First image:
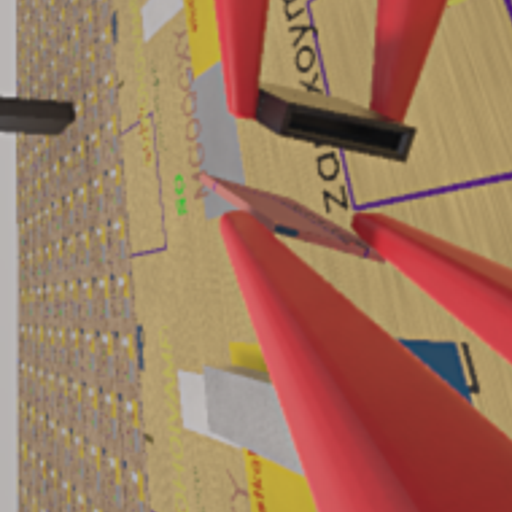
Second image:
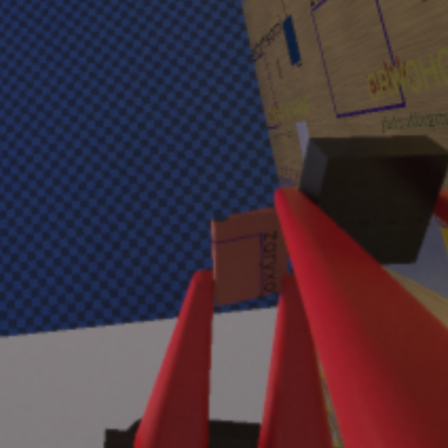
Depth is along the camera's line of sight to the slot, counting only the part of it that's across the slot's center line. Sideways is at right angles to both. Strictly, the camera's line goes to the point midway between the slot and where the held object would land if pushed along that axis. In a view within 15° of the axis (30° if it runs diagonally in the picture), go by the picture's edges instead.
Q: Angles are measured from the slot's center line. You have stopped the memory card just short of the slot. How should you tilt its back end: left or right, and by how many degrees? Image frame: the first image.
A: Left, 8°
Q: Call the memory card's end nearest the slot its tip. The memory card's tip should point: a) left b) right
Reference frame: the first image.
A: b
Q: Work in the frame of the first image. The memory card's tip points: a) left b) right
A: a
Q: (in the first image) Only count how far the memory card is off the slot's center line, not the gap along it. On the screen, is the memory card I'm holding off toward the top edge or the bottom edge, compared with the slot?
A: bottom
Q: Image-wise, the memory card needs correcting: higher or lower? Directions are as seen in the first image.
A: Higher
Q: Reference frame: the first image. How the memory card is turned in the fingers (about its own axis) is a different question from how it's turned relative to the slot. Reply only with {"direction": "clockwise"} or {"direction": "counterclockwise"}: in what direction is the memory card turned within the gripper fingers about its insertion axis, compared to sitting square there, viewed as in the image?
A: {"direction": "clockwise"}
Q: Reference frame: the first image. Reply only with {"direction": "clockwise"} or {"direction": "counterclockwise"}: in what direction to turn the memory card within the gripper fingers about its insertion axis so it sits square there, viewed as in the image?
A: {"direction": "counterclockwise"}
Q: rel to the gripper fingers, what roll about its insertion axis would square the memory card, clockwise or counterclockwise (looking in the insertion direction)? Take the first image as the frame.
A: counterclockwise
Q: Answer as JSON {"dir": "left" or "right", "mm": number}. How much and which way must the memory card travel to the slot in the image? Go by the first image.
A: {"dir": "right", "mm": 23}
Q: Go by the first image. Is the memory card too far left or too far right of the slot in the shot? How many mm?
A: Left, 23 mm
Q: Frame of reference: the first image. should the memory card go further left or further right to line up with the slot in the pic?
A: further right
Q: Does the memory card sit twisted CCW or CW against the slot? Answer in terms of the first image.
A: It sits twisted 5° CW.
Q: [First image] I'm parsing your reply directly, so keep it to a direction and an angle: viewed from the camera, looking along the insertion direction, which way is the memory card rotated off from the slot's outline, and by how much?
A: clockwise 5°
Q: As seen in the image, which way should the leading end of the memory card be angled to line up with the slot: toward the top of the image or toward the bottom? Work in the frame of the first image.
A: top
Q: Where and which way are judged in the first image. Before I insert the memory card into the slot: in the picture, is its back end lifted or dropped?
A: Lifted
